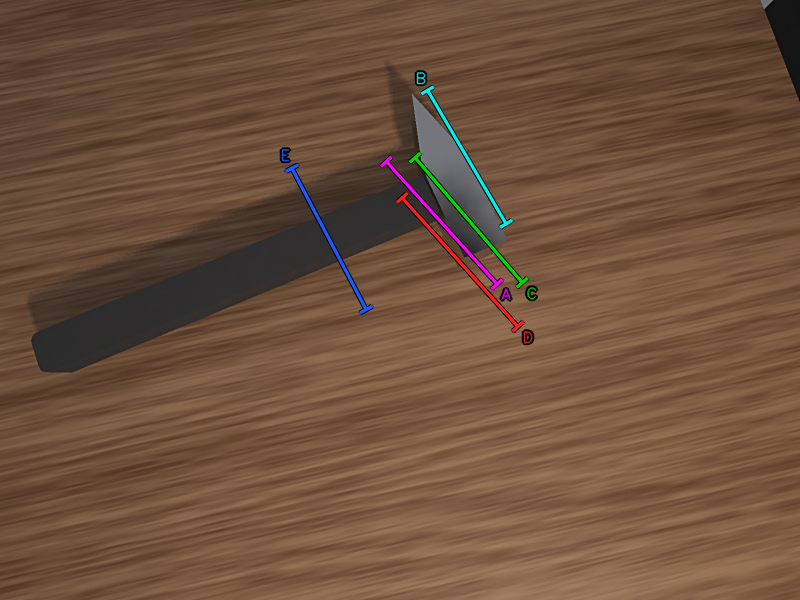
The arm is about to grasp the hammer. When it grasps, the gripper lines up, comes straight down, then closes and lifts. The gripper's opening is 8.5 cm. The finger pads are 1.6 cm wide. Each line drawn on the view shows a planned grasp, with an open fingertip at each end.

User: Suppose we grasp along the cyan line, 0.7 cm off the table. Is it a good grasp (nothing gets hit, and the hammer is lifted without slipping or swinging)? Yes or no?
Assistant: No
